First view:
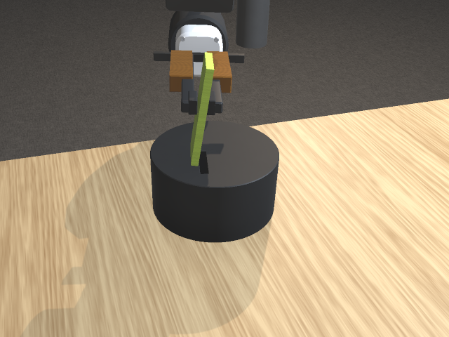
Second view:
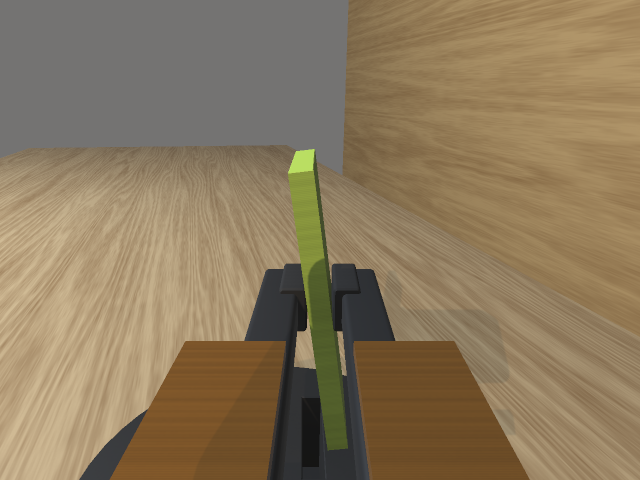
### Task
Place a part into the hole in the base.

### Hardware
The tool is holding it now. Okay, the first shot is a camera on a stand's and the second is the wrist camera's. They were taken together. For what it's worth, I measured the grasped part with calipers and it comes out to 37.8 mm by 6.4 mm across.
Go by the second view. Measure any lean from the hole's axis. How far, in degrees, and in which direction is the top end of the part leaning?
7.8° to the left
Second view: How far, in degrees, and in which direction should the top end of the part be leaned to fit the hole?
7.8° to the right
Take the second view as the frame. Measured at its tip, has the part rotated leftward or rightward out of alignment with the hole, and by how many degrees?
Rightward, 7.8°
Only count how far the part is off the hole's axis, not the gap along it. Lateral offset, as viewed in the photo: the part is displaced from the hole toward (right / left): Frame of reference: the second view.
Right
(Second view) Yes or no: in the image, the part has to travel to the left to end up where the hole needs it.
Yes
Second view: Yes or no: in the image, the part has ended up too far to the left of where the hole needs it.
No
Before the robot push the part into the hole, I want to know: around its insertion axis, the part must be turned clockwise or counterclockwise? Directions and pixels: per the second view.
Counterclockwise
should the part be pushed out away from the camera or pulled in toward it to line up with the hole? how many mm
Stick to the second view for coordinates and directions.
pulled in toward the camera, 3 mm
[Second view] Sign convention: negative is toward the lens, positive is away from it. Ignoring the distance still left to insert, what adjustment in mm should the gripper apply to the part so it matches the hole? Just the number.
-3
